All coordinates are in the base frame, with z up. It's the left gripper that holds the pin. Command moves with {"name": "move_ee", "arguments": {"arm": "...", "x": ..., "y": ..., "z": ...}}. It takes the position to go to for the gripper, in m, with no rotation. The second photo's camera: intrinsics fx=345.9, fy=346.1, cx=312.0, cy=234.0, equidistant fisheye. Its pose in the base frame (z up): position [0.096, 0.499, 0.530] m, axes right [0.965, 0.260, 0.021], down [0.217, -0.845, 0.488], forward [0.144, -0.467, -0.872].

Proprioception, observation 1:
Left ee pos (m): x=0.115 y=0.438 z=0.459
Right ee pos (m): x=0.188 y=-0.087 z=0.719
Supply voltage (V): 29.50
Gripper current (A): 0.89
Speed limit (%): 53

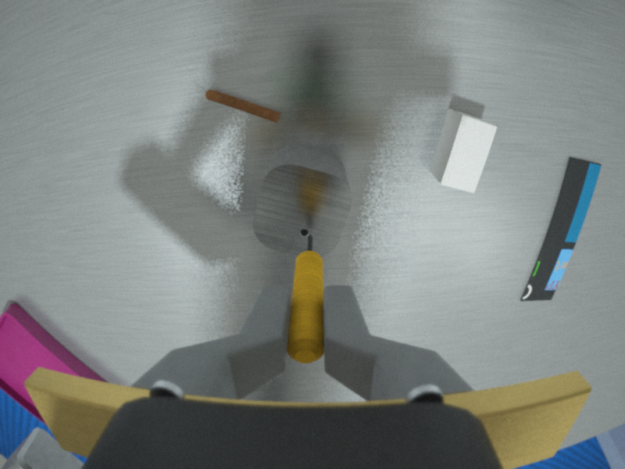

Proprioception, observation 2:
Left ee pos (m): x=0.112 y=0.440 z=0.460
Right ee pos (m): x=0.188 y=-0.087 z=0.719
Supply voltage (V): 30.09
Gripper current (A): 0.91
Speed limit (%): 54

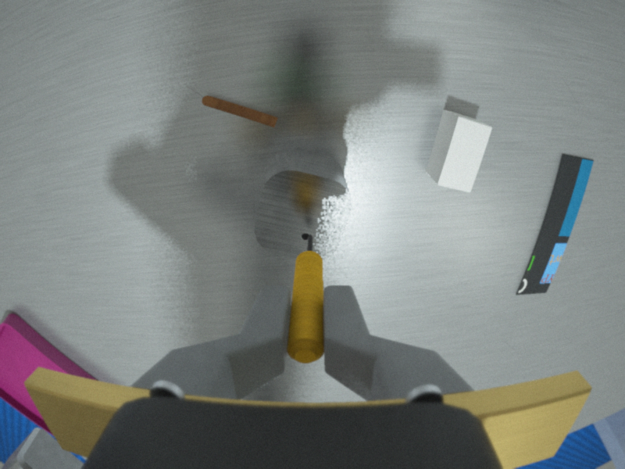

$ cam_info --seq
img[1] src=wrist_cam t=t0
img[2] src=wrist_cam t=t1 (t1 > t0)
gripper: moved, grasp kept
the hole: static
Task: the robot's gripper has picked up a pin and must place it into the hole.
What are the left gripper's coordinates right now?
x=0.112 y=0.440 z=0.460
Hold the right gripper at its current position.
{"name": "move_ee", "arguments": {"arm": "right", "x": 0.188, "y": -0.087, "z": 0.719}}
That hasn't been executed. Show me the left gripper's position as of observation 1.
x=0.115 y=0.438 z=0.459
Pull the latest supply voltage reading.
30.09 V
